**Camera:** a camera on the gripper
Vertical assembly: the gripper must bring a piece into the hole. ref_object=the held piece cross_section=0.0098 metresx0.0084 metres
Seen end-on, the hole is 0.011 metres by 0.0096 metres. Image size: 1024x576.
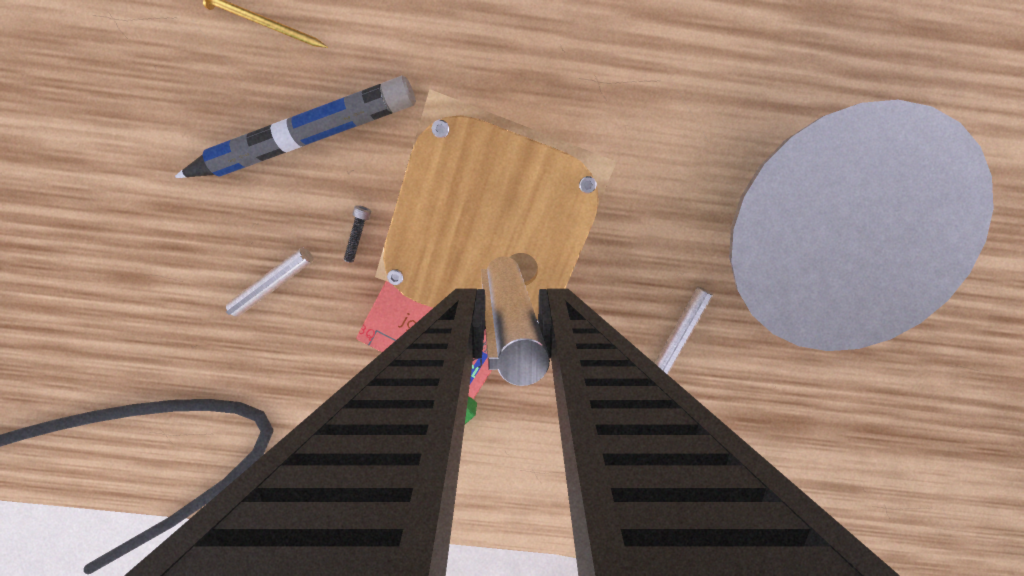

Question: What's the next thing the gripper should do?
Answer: Tilt the piece's rear end 5° left, pivoting on its tip. Roll it 20° clockwise, as seen from its rear end. Move the piece 4.6 mm right and 2.7 mm farther from the camera. Then slide it straight in.
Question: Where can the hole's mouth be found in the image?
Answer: [520, 269]
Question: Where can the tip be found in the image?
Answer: [503, 272]
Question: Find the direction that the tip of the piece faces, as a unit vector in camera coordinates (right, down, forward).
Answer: [-0.08, -0.33, 0.94]
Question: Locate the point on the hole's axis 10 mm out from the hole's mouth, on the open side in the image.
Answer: [521, 280]
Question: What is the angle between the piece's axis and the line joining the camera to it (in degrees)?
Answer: 18
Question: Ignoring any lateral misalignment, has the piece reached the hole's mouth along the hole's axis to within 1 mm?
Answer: No
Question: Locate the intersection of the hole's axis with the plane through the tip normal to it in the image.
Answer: [521, 282]
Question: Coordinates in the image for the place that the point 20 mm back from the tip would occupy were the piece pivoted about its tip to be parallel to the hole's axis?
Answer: [501, 299]
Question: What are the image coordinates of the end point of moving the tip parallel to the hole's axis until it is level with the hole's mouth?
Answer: [504, 260]
